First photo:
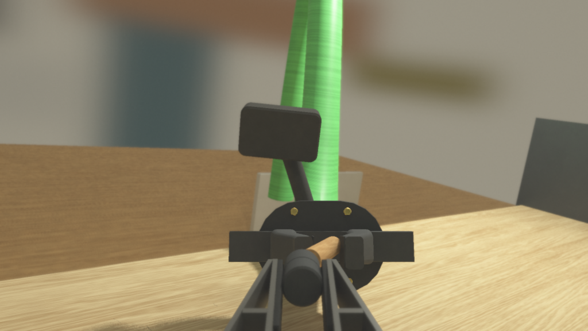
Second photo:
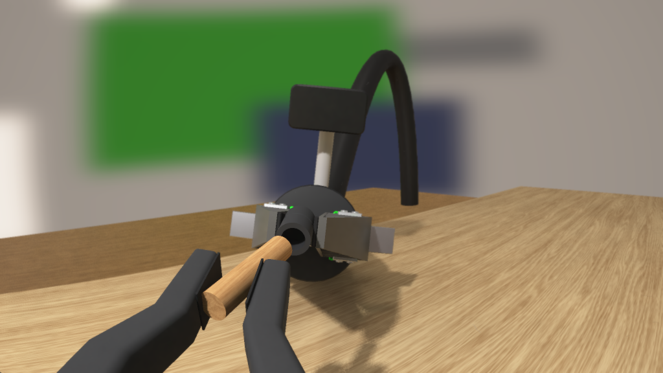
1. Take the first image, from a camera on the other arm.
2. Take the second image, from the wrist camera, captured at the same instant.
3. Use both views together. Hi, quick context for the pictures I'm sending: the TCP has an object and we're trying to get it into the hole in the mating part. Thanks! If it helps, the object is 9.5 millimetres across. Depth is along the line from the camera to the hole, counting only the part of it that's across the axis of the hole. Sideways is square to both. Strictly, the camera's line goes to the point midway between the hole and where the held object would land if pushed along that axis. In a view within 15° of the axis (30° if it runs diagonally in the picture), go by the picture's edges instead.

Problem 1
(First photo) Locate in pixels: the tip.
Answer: (309, 260)
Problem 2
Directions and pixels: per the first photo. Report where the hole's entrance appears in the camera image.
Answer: (301, 266)
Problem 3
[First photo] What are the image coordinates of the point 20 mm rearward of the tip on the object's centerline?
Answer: (322, 252)
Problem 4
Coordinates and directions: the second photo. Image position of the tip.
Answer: (280, 247)
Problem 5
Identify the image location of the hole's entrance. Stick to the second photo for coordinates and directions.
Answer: (293, 239)
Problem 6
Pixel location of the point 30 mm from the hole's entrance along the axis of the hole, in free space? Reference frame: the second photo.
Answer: (280, 274)
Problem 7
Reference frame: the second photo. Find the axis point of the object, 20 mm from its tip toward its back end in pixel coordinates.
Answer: (252, 272)
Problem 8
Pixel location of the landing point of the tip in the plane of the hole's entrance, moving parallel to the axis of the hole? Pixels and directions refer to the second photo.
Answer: (284, 238)
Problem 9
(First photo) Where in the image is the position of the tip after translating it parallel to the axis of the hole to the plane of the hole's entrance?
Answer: (310, 266)
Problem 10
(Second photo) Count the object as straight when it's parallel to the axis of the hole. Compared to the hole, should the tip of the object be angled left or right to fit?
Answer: Left.
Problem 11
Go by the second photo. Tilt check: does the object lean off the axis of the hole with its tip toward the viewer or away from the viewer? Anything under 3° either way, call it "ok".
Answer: toward
